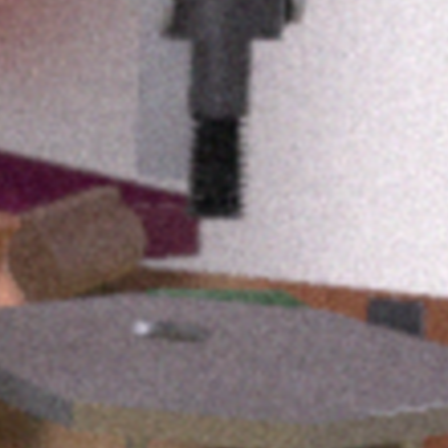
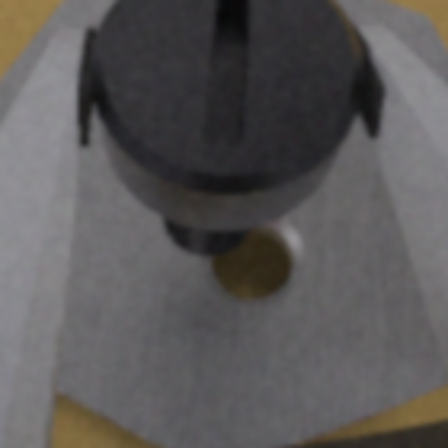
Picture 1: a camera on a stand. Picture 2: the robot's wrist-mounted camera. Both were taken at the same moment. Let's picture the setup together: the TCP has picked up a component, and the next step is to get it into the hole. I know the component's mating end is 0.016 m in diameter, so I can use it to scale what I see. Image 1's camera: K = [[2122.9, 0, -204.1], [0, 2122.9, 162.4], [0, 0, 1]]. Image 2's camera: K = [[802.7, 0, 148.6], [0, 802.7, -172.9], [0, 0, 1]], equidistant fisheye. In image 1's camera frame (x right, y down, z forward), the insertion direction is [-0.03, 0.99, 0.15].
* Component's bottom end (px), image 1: (215, 216)
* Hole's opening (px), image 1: (171, 331)
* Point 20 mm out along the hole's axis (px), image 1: (176, 253)
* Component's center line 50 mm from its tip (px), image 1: (222, 17)
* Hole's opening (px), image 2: (253, 258)
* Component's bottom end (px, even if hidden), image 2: (208, 215)
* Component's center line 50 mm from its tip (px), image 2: (224, 95)
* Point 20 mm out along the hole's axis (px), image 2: (262, 226)
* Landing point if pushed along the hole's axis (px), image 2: (203, 264)
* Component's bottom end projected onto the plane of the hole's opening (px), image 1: (208, 329)
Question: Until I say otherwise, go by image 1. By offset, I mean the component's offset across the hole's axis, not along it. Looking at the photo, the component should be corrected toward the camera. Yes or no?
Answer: Yes
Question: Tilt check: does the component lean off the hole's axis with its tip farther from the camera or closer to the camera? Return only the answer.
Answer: Closer
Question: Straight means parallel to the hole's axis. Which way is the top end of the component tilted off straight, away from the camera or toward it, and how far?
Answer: Away from the camera, 4 degrees
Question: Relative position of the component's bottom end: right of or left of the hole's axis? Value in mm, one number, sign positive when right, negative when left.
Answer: 9.0
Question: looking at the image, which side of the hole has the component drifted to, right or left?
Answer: right
